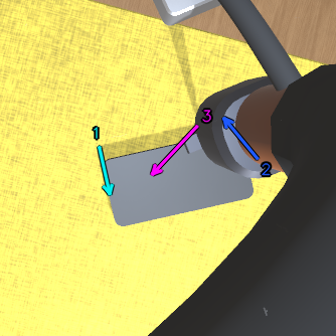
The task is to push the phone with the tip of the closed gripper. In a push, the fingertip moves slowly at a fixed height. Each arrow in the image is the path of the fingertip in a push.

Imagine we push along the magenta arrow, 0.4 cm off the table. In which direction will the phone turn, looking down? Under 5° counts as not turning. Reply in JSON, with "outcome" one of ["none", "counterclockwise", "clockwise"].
{"outcome": "counterclockwise"}
